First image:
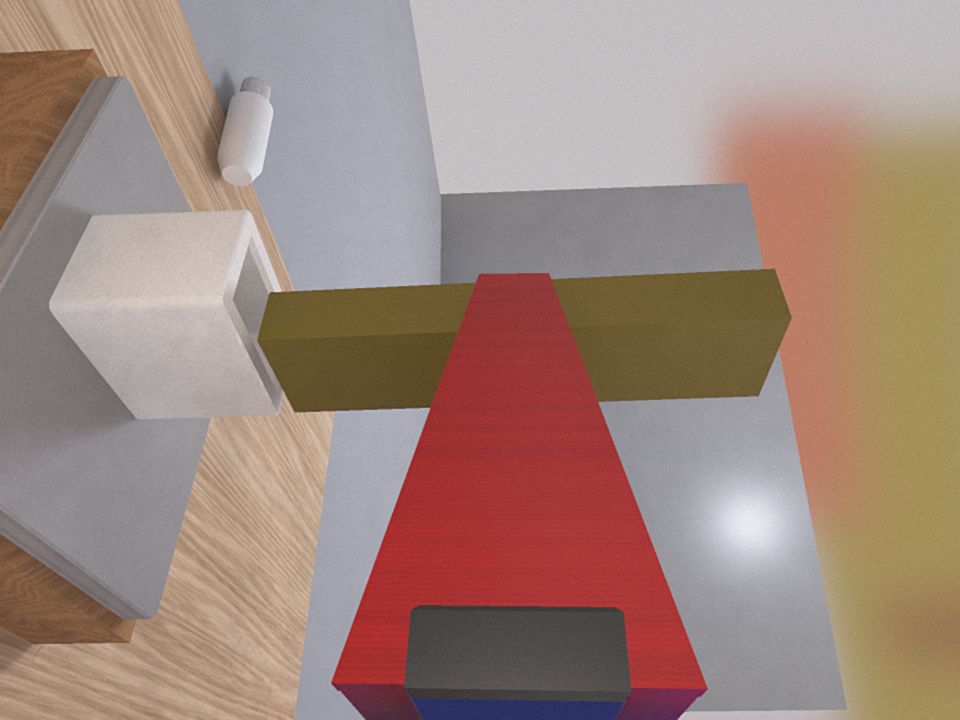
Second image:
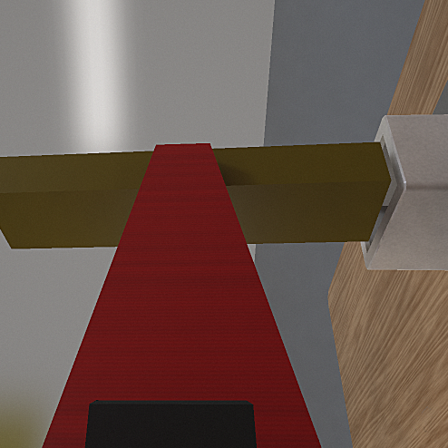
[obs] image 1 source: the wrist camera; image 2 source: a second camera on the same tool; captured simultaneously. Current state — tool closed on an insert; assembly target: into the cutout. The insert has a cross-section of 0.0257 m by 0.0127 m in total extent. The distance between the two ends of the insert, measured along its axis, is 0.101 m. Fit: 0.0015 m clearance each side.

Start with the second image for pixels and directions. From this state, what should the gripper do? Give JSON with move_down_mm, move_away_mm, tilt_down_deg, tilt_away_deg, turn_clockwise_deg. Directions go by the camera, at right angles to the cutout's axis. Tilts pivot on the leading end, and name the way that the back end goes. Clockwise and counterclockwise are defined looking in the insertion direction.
{"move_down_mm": 0.6, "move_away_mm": 8.3, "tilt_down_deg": -2, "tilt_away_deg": -1, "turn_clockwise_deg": 0}
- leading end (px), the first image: [282, 354]
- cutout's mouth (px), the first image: [265, 317]
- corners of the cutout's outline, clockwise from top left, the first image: [251, 241], [288, 332], [277, 387], [235, 299]
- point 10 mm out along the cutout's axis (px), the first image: [312, 316]
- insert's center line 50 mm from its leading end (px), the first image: [515, 345]
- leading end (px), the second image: [374, 193]
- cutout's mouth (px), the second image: [374, 196]
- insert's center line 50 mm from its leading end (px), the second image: [184, 199]
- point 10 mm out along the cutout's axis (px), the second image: [337, 196]
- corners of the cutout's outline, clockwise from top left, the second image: [382, 139], [395, 184], [367, 248], [357, 205]
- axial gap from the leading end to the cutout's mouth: 3 mm
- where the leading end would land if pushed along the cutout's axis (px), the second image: [384, 193]
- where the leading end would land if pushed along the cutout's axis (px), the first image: [270, 355]

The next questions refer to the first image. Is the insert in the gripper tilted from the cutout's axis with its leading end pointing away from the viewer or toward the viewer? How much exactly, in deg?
away, 1.8°

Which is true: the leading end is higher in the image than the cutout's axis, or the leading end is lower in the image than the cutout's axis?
lower

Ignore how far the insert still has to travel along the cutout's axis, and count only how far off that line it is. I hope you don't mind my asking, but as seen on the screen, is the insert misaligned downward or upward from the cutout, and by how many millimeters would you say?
Downward, 8 mm
